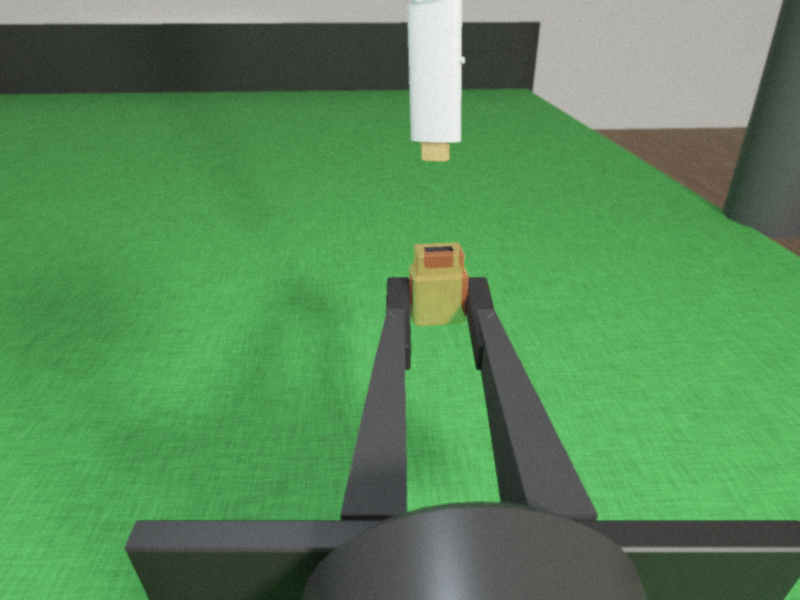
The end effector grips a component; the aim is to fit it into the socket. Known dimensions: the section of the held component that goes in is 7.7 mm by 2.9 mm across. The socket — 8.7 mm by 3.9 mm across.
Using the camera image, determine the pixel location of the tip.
(435, 159)
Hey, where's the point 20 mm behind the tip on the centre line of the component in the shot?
(434, 87)
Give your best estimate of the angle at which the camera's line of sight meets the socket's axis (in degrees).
67
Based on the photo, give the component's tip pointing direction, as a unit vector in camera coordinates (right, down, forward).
[0.04, 0.92, 0.39]
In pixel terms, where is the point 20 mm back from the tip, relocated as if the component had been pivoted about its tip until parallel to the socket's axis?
(437, 87)
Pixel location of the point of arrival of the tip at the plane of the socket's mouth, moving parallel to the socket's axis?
(433, 240)
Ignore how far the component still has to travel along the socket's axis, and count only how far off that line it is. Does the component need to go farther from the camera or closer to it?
Closer to the camera, by 6 mm.
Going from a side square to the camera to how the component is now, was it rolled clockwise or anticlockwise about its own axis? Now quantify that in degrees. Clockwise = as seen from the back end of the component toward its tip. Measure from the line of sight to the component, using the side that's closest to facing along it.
27 degrees clockwise
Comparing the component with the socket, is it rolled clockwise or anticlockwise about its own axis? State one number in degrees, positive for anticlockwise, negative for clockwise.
-36
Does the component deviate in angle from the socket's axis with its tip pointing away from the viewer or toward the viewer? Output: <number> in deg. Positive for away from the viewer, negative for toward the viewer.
-5
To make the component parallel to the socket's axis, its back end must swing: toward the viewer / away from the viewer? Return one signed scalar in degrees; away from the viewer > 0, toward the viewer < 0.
-5
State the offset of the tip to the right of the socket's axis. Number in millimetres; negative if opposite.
-2
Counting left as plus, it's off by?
2 mm
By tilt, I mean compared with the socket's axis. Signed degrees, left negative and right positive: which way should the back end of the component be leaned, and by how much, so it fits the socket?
+2°
